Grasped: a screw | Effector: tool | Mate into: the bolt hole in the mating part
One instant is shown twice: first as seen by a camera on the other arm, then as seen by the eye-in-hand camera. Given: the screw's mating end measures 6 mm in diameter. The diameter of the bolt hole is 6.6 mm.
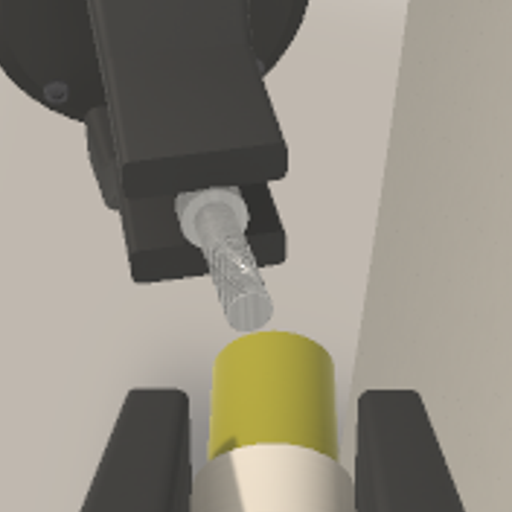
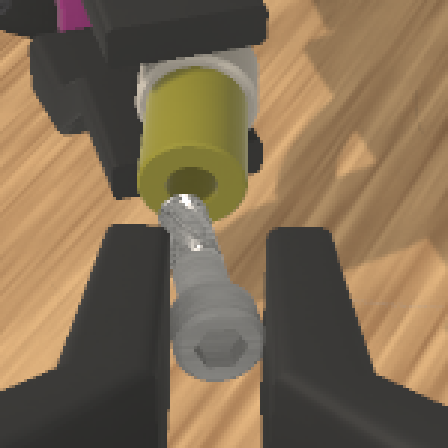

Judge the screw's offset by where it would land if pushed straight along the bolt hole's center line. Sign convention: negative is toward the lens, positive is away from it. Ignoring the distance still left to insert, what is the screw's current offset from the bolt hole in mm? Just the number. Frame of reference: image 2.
-2.8
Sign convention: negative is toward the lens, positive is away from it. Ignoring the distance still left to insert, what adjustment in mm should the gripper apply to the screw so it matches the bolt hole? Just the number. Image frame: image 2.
2.8
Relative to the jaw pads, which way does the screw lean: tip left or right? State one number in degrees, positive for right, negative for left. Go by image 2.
-10
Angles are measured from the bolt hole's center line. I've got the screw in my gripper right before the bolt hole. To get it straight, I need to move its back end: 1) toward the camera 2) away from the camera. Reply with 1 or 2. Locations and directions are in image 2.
2
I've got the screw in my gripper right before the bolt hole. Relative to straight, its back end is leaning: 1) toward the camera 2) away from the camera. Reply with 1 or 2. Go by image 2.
1
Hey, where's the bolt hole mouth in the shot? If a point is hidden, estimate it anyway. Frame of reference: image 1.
(273, 369)
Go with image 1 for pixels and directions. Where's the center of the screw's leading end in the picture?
(250, 312)
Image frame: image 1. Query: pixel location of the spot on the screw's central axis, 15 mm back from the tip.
(225, 249)
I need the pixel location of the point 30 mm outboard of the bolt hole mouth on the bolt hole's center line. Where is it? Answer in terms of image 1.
(274, 203)
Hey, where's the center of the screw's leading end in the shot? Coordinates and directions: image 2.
(182, 214)
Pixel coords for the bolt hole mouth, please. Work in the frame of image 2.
(192, 186)
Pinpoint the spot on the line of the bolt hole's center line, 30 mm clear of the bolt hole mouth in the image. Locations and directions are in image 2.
(180, 366)
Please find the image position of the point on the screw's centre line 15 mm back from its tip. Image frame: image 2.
(201, 279)
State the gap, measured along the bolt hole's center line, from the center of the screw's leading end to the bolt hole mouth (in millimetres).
8.5
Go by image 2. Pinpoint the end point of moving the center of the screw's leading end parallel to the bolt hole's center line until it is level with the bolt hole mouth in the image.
(186, 169)
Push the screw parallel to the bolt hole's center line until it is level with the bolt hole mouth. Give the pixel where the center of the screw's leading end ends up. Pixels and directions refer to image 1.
(248, 365)
